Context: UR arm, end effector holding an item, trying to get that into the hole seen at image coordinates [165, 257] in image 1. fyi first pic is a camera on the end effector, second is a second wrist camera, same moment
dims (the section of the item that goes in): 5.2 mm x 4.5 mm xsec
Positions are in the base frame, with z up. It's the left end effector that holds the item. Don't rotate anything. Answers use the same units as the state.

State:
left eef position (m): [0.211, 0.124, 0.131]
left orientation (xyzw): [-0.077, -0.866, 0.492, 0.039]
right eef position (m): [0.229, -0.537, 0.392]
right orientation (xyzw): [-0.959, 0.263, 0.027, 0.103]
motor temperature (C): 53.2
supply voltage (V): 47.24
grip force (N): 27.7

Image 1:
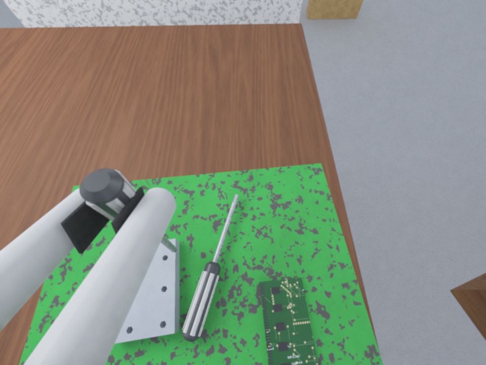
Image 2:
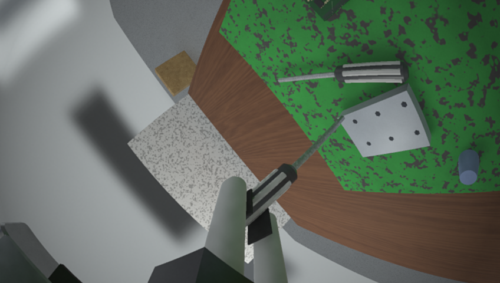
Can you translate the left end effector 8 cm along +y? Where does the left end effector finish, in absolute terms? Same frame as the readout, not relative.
[0.211, 0.204, 0.131]
